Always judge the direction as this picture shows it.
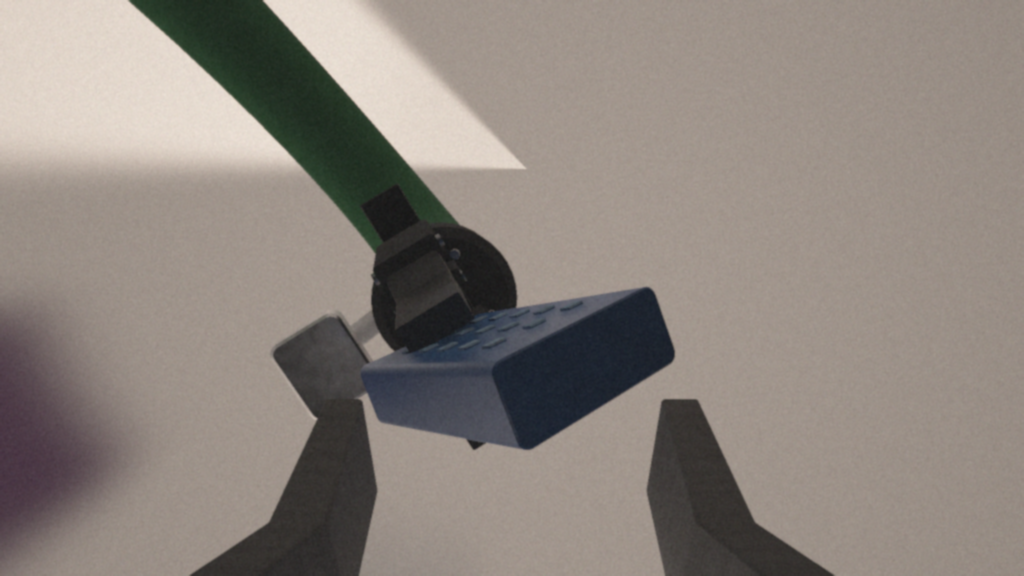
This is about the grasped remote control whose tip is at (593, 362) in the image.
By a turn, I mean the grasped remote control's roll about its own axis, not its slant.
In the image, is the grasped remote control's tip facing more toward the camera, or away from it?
toward
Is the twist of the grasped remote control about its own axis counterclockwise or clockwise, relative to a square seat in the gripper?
clockwise
